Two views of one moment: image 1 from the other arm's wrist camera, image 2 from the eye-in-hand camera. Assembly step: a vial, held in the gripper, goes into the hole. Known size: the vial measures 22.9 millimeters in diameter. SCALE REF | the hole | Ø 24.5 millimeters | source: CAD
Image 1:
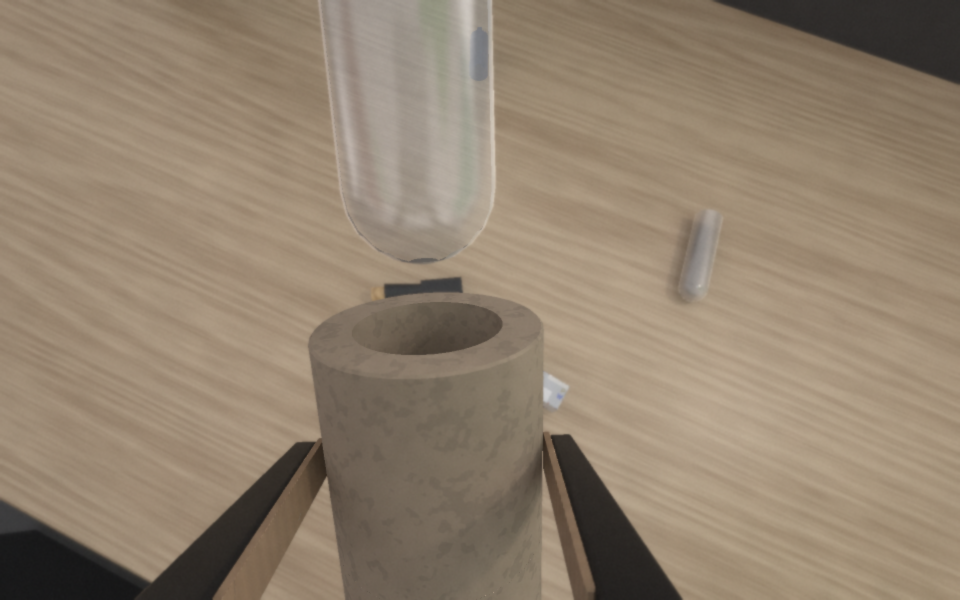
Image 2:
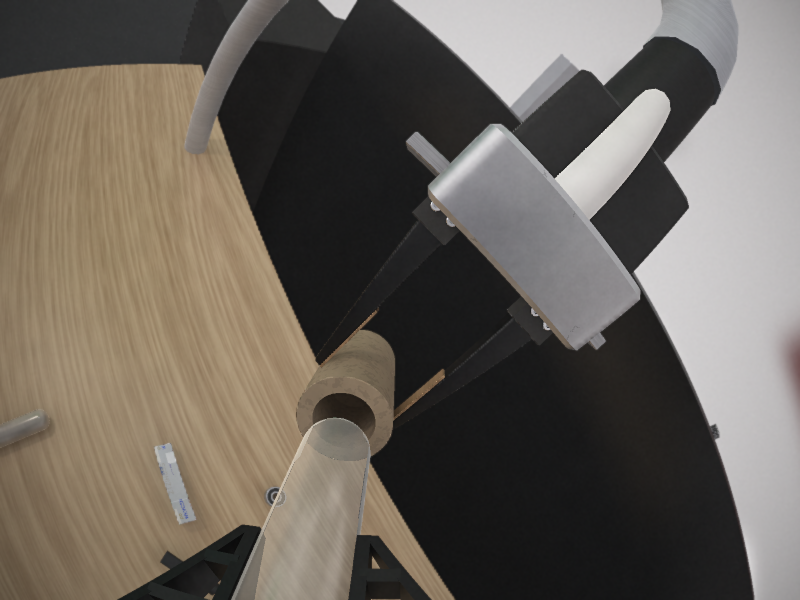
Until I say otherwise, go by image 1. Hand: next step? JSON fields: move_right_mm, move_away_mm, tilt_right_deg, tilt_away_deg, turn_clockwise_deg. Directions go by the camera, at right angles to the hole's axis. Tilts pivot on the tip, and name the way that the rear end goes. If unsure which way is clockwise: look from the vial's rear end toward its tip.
{"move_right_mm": 0.0, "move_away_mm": 0.5, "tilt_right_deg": 0, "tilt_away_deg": 0, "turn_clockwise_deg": 0}
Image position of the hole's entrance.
[428, 324]
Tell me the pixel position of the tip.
[423, 261]
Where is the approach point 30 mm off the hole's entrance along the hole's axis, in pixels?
[415, 131]
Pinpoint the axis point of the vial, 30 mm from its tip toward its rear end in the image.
[409, 48]
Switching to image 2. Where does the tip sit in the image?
[340, 434]
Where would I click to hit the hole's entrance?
[343, 421]
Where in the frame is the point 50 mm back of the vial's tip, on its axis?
[312, 534]
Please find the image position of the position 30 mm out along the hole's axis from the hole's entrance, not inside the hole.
[330, 466]
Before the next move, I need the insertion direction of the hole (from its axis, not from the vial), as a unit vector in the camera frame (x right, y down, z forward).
[0.00, -0.17, 0.99]
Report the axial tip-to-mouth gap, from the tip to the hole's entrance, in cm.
1.08 cm
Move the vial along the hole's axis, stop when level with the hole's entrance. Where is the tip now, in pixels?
[344, 420]
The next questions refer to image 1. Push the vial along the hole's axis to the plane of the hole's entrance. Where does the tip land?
[428, 325]
